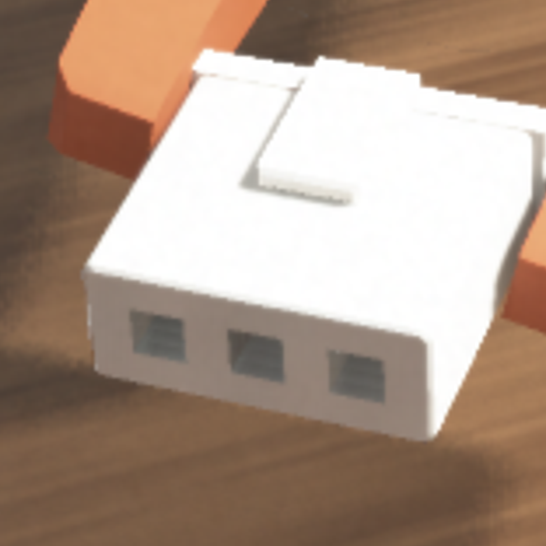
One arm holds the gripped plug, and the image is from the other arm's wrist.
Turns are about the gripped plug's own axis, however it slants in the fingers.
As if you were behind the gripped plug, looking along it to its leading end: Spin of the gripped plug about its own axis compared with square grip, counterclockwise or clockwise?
clockwise
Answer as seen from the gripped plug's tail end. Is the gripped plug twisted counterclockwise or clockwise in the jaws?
clockwise
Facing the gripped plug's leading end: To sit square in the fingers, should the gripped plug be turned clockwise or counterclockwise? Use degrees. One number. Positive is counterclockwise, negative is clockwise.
-13
